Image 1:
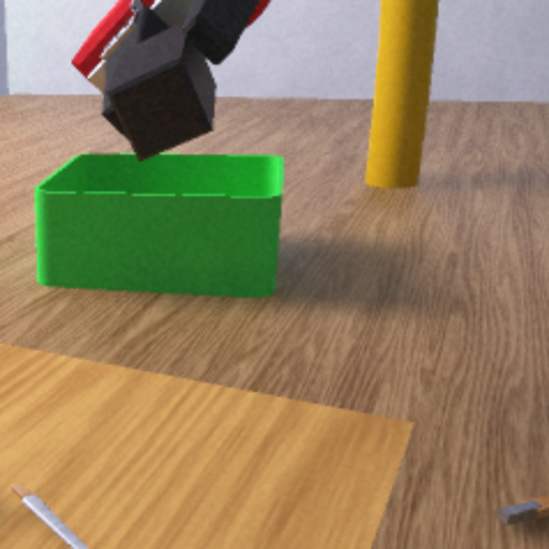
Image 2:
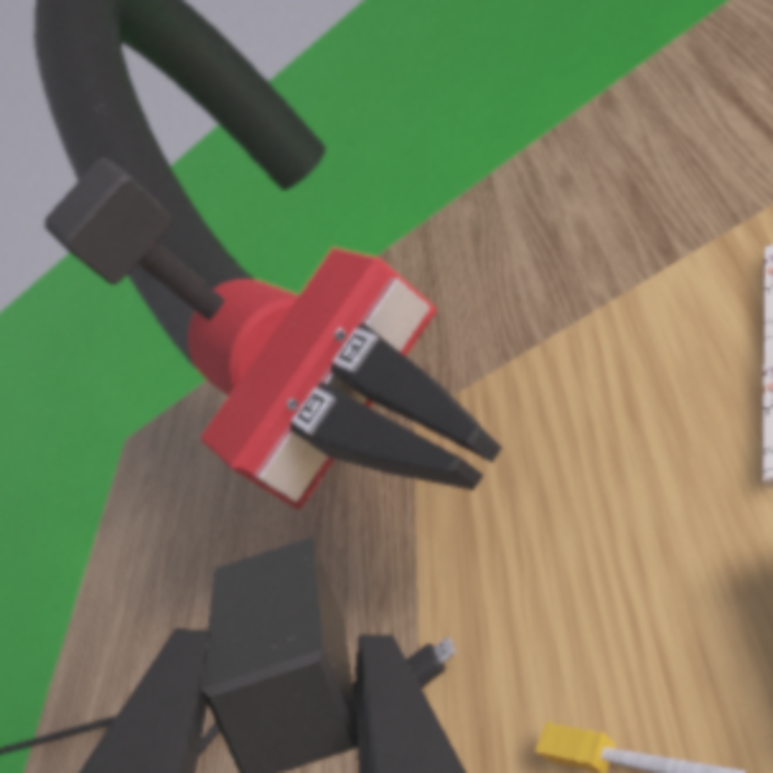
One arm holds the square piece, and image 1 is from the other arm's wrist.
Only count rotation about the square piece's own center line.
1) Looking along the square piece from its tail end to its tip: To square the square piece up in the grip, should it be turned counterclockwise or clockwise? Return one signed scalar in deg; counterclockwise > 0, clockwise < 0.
-21

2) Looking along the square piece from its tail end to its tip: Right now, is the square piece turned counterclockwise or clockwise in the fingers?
counterclockwise

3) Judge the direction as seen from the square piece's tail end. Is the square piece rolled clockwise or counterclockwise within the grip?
counterclockwise
